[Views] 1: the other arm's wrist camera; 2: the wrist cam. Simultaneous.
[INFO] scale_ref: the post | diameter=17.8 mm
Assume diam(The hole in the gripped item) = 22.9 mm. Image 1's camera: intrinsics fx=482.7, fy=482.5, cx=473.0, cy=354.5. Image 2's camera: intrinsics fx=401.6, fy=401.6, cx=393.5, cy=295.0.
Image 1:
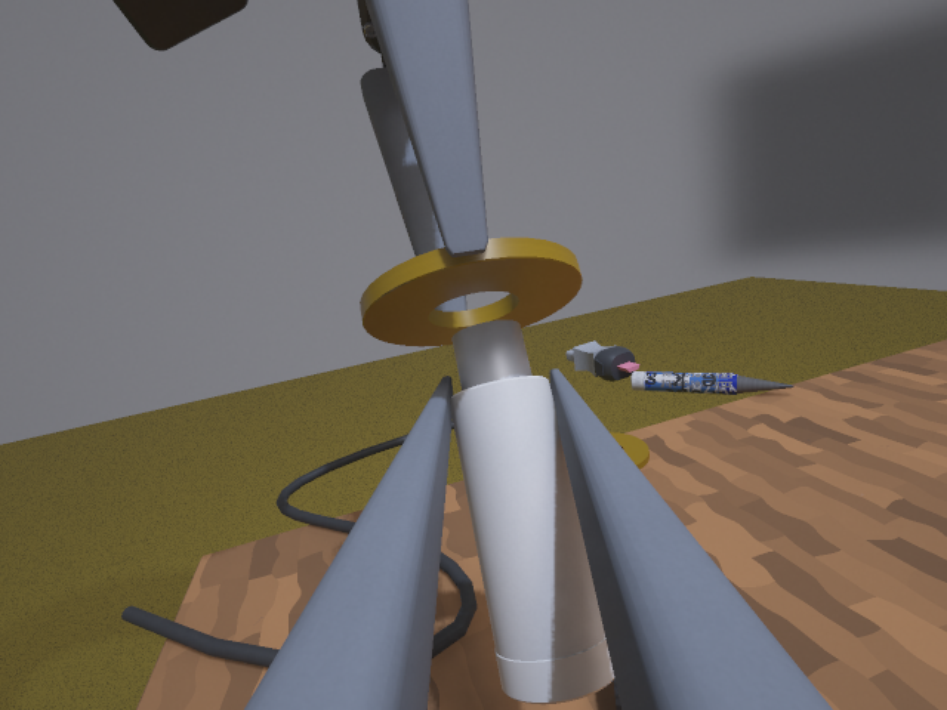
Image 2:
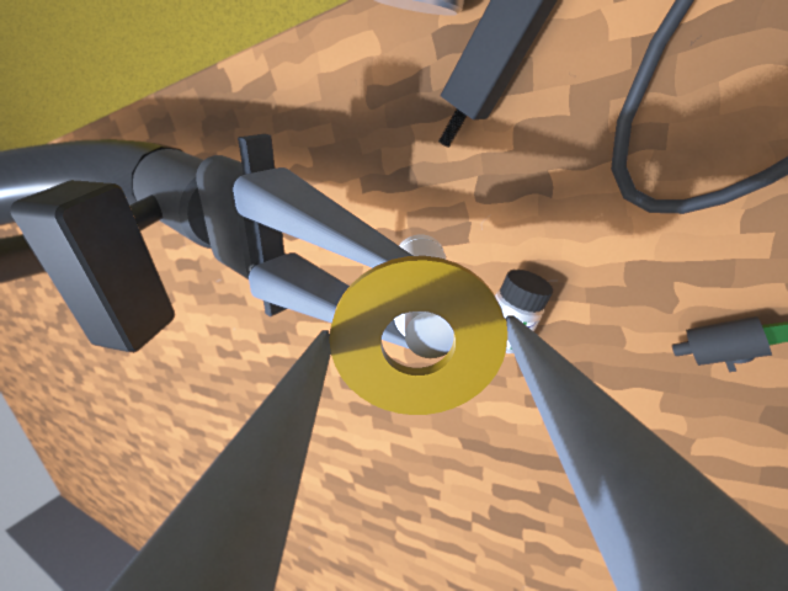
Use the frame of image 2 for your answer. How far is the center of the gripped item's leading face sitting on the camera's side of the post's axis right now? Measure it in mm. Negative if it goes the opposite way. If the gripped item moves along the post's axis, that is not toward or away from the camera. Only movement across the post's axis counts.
2.8

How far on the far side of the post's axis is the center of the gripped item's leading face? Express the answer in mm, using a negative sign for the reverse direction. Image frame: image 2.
-2.8

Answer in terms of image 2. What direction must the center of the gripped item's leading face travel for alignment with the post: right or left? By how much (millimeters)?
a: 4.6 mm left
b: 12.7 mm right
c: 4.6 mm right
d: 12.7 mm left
c

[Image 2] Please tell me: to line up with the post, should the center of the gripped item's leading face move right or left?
right

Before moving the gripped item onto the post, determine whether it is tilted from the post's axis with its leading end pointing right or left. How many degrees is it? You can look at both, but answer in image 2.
0°
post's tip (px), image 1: [486, 332]
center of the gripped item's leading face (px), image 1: [473, 310]
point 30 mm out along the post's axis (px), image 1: [463, 229]
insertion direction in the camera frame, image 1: [0.19, 0.95, -0.25]
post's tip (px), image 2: [431, 335]
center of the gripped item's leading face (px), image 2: [417, 337]
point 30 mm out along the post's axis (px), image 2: [440, 392]
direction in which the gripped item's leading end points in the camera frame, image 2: [0.01, -0.41, 0.91]
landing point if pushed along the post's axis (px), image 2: [417, 329]
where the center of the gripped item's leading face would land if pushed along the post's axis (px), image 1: [477, 328]
